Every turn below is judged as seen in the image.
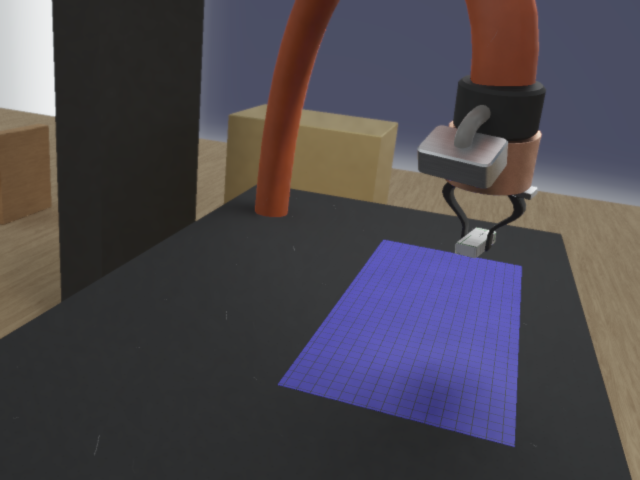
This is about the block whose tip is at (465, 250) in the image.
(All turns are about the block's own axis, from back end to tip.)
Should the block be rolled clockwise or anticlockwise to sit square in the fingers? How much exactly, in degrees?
4° clockwise
